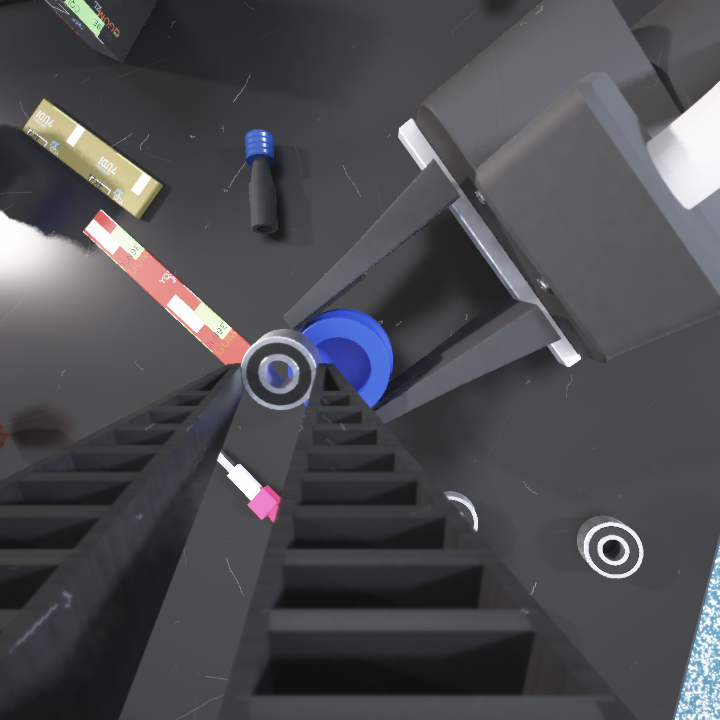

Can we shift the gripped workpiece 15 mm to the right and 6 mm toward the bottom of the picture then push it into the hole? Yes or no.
No. Swing the gripped workpiece's back end 4° toward the top of the picture, pivoting on its leading end. Then make that move, and push it straight in.
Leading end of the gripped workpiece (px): (285, 364)
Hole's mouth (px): (338, 369)
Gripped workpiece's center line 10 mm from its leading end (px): (279, 373)
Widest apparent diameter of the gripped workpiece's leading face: 73 px
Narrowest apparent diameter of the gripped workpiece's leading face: 68 px
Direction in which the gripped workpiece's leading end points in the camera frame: [0.04, -0.27, 0.96]
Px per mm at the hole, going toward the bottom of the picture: 2.8
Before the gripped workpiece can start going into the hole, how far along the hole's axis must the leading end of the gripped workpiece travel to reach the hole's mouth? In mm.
Can't tell exactly when looking along the axis: probably 4 to 22 mm. A side view would help.
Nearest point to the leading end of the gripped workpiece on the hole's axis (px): (333, 382)
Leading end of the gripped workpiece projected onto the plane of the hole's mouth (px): (296, 353)
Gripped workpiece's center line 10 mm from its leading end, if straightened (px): (279, 371)
